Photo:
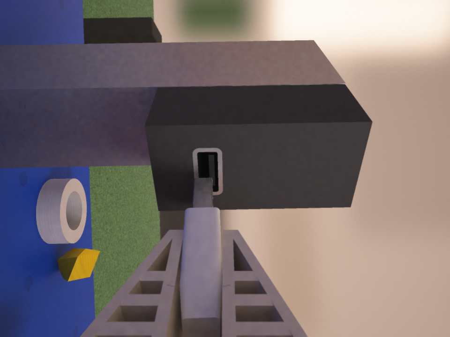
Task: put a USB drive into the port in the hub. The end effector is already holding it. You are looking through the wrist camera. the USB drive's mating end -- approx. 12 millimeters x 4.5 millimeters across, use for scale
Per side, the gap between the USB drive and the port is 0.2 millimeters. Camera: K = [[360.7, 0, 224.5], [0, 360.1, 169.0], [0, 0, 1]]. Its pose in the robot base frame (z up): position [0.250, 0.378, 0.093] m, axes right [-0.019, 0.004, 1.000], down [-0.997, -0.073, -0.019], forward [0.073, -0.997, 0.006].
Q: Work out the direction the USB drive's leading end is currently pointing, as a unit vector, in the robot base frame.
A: [0.66, -0.75, -0.02]
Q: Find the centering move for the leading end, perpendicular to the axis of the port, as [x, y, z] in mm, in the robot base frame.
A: [3.9, 3.2, 1.2]
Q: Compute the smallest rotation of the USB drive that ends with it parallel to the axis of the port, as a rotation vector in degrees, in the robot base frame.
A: [-1, -1, -1]
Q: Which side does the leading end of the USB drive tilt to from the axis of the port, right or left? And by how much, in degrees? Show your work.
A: Leading end at (203, 195)
30 mm back along its center line: (202, 301)
If it were straight, that would be at (198, 299)
The difference has a component of 3.9 px right
At about 5.38 px/mm, that's 3.9 / 5.38 = 0.7 mm
Its rear end leans asin(0.7 / 30) = 1° that way, so its leading end points left
=> 1° left
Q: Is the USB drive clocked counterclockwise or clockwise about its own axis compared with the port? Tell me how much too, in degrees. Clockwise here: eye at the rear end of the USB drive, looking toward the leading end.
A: 1° clockwise
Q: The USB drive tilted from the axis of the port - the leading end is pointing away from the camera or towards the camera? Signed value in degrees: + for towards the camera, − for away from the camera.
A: 1
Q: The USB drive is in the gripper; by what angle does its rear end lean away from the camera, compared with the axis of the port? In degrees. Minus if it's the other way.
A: 1
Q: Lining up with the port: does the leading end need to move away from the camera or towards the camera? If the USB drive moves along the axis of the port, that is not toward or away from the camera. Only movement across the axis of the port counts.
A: Towards
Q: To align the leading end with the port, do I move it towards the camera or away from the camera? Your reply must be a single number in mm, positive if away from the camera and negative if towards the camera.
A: -5.1
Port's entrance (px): (208, 172)
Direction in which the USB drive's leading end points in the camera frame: [-0.04, -0.60, 0.80]
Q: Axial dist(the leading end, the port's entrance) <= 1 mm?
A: No
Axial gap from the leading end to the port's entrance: 3.0 mm
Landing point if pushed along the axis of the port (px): (204, 188)
